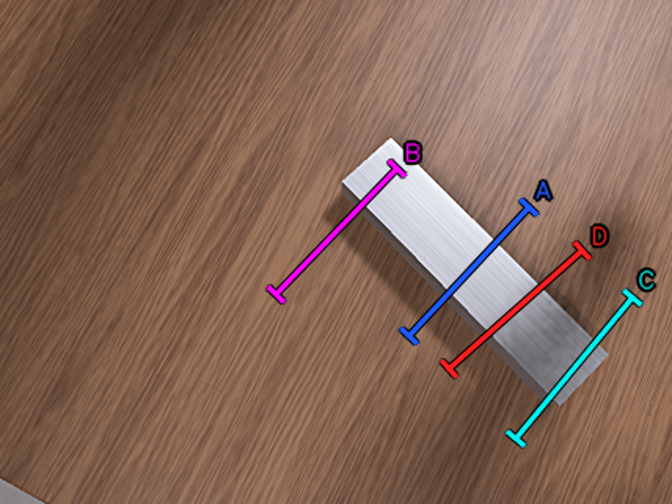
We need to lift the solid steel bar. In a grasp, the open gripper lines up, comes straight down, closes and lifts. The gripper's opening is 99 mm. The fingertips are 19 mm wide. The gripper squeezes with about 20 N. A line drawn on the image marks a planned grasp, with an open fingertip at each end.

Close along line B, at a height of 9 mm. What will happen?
A finger hits the solid steel bar on the way in.
